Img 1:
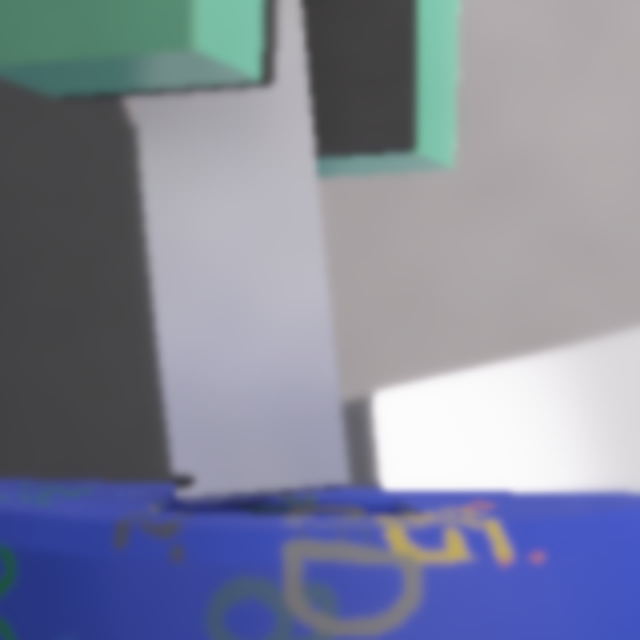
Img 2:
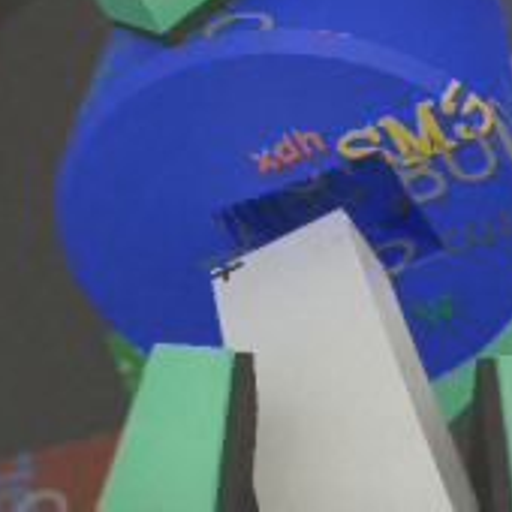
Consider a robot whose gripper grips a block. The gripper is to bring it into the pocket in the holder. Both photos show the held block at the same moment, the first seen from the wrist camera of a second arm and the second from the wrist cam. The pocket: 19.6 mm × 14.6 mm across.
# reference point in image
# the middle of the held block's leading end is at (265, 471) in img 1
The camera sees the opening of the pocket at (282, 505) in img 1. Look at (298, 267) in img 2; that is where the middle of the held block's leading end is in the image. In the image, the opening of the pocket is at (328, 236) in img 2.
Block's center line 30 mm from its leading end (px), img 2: (366, 494)
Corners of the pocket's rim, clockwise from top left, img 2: (209, 216), (381, 152), (444, 252), (280, 310)

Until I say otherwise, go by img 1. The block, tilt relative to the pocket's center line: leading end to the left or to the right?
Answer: Right

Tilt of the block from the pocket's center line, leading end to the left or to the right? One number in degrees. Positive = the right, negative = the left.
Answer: 6.3

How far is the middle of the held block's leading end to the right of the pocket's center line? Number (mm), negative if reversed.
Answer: -1

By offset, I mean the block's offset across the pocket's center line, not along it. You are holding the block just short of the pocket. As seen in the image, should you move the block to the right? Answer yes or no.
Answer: Yes
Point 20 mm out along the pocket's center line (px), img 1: (283, 187)
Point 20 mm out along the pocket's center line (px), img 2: (322, 376)
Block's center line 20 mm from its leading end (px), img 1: (232, 163)

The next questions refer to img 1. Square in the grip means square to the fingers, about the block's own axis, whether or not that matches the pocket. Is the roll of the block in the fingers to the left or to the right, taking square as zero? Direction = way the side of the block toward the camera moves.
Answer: Right
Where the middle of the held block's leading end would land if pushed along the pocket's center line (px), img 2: (299, 255)

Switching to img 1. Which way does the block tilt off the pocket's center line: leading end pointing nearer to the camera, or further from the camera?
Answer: Further

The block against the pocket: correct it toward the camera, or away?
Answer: toward the camera

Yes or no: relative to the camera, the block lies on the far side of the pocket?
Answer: Yes
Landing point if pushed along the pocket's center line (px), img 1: (265, 502)
